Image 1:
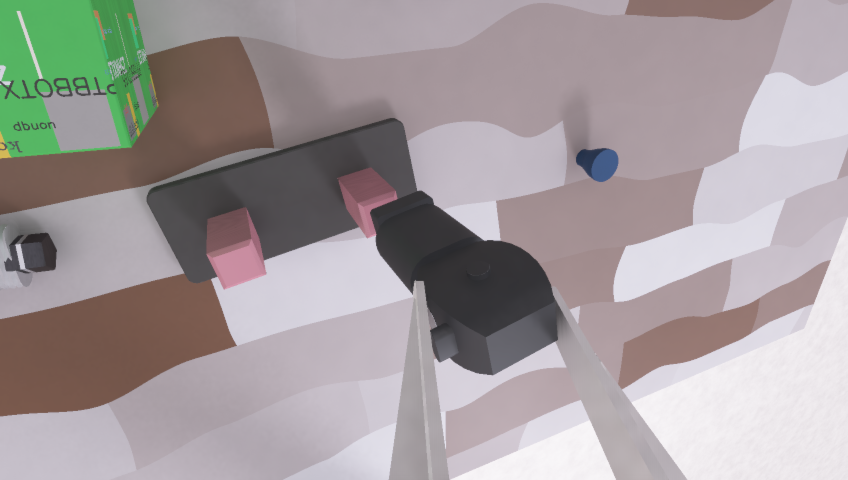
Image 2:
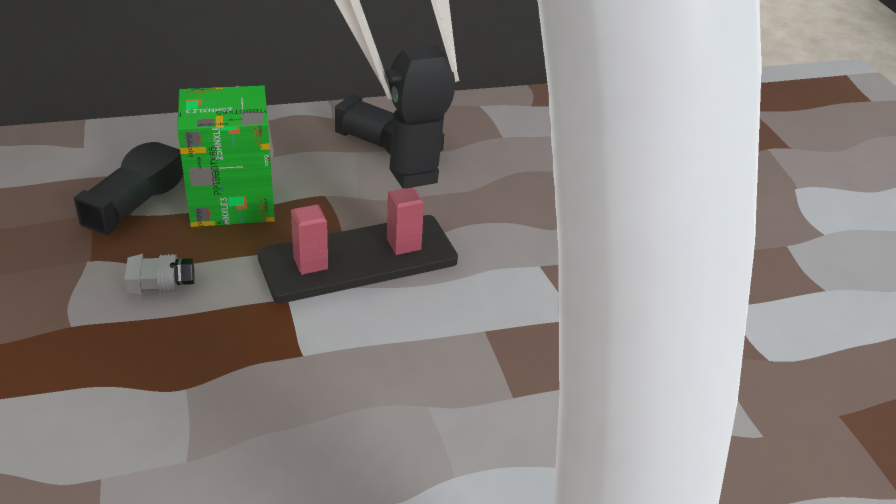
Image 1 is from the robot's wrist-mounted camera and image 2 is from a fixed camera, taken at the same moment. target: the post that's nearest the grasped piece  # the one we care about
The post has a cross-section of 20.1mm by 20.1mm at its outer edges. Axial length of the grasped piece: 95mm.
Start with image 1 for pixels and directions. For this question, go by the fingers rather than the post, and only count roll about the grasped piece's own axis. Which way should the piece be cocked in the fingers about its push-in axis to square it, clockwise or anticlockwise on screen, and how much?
clockwise, 19°
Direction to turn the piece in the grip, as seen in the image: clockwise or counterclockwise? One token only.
clockwise
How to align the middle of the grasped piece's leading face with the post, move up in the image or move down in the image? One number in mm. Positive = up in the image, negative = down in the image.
-1
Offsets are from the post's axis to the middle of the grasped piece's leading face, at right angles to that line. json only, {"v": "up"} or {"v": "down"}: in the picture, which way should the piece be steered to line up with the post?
{"v": "down"}
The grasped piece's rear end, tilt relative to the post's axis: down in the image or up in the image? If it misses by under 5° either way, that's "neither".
neither
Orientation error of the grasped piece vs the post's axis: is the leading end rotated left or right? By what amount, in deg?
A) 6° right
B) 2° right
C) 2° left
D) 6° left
C
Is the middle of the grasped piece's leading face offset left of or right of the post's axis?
right
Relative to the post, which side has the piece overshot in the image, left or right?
Right
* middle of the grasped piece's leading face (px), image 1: x=403, y=224
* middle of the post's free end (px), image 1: x=382, y=216
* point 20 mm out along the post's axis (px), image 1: x=395, y=231
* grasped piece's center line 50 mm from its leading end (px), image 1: x=452, y=271
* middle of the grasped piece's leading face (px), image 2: x=413, y=175
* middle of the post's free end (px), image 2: x=405, y=195
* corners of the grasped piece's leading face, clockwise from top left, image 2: x=388, y=168, x=423, y=162, x=438, y=183, x=402, y=189
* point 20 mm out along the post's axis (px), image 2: x=406, y=172
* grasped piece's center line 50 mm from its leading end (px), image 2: x=419, y=114
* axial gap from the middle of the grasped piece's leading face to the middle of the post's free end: 16 mm
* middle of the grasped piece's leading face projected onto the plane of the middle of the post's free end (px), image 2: x=412, y=194
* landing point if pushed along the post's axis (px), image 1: x=392, y=212
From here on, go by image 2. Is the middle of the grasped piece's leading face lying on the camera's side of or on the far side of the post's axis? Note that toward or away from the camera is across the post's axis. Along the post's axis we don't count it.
far side
